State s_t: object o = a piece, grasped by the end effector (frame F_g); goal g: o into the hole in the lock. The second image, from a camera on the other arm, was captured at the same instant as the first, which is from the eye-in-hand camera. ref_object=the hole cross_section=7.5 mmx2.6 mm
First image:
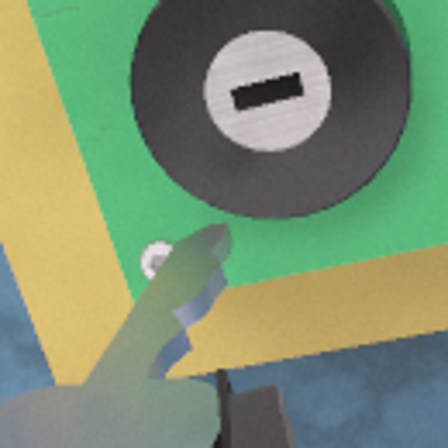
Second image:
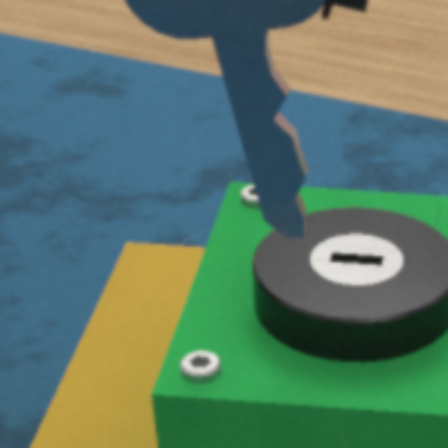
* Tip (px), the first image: (220, 233)
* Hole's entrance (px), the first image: (267, 92)
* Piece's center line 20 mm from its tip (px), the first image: (154, 341)
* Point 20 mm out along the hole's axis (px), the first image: (246, 161)
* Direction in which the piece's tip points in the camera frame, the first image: [0.36, -0.51, 0.78]
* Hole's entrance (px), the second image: (356, 259)
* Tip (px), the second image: (297, 232)
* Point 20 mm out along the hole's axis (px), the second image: (358, 131)
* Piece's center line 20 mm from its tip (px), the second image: (260, 94)
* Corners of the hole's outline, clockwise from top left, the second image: (331, 252), (383, 256), (382, 266), (329, 262)
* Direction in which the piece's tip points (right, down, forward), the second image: [0.16, 0.75, 0.64]
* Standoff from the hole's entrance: 10.2 mm
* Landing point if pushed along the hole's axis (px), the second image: (299, 297)
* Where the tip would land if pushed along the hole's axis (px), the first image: (232, 195)
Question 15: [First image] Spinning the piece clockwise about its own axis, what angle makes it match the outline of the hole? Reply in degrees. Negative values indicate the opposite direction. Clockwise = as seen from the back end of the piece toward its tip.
-0.3
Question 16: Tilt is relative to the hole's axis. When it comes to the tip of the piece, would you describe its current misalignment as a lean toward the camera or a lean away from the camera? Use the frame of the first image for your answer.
Toward
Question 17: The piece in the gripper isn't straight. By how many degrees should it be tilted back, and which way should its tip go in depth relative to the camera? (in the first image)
8.4°, tip away from the camera
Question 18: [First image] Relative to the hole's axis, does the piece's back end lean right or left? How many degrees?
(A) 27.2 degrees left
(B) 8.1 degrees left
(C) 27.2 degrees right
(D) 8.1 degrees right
B
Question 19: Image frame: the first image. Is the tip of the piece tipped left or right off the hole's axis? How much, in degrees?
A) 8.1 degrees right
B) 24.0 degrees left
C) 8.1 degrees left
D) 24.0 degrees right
A
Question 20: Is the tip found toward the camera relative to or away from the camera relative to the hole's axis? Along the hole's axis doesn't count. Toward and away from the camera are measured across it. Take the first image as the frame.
Away
